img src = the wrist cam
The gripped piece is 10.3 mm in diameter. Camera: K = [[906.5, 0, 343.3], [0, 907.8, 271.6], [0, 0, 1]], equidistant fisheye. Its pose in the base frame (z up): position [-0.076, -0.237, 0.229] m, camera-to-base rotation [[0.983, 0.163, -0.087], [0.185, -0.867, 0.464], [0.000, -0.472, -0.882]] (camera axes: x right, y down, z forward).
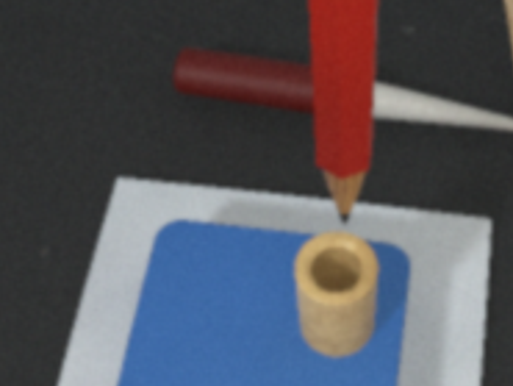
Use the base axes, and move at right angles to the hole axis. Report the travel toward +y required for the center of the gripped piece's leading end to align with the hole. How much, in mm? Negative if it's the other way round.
5.5
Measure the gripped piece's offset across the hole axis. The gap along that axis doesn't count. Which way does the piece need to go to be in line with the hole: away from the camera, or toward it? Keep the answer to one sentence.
It needs to go away from the camera.
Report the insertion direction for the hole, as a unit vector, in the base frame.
[0.00, 0.00, -1.00]
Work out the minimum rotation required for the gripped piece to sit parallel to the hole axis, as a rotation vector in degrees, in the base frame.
[0, 0, 0]
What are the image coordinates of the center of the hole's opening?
(336, 266)
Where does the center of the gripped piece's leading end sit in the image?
(344, 222)
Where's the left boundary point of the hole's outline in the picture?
(310, 266)
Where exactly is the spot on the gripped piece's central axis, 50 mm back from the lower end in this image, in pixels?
(344, 43)
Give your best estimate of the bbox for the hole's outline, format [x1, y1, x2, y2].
[310, 243, 362, 289]
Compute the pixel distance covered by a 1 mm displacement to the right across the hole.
4.5
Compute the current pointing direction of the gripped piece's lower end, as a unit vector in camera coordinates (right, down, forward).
[0.00, 0.47, 0.88]
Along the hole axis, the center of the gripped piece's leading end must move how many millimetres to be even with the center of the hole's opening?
28.7 mm
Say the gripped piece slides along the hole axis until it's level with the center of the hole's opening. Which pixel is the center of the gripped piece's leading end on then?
(344, 290)
